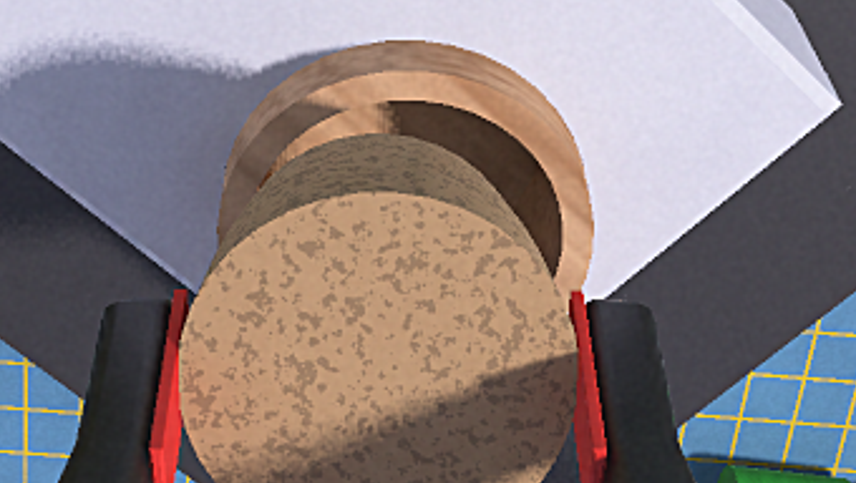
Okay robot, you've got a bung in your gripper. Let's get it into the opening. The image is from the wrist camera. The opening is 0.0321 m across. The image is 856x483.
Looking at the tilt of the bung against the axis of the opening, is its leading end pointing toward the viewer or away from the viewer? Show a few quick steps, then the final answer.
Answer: If it were straight, the bung would be seen about 32° from end-on
It's seen about 23° from end-on
Its tail end leans 32 - 23 = 9° toward the viewer, so its leading end points away from the viewer
Answer: away
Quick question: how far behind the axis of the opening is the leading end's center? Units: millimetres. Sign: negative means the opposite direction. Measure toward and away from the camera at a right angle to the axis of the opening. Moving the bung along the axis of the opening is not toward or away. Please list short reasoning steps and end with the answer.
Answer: Leading end at (377, 271), opening at (405, 240)
Gap along the axis ≈ 9.1 mm
Pushed straight in, it lands at (377, 223)
Its miss has a component of 18.1 px toward the viewer
Scale that way ≈ 8.46 px/mm
Offset = 18.1 / 8.46 = 2.1 mm
Answer: -2.1
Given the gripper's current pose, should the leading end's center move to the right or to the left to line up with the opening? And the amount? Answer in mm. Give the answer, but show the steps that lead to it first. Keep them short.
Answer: Leading end at (377, 271), opening at (405, 240)
Gap along the axis ≈ 9.1 mm
Pushed straight in, it lands at (377, 223)
Its miss has a component of 28.2 px to the left
Scale that way ≈ 9.85 px/mm
Offset = 28.2 / 9.85 = 2.9 mm
Answer: right, 2.9 mm
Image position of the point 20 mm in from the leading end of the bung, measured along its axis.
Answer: (378, 362)
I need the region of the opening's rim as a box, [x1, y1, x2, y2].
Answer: [248, 101, 562, 369]
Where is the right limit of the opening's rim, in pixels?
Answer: (562, 238)
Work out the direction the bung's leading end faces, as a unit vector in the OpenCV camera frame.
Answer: [-0.02, -0.31, 0.95]
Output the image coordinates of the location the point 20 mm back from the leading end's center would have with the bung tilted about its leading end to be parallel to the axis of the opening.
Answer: (377, 394)
